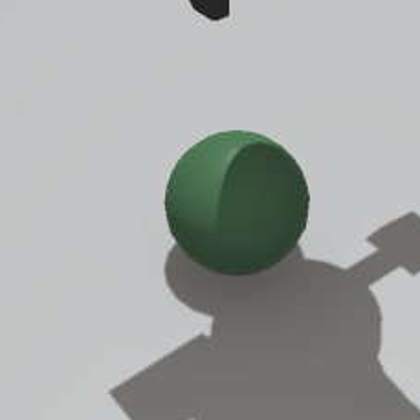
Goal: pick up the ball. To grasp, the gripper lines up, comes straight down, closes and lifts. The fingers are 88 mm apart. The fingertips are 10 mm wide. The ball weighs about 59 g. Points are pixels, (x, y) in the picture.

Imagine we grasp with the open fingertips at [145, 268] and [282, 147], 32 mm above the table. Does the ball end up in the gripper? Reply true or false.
true
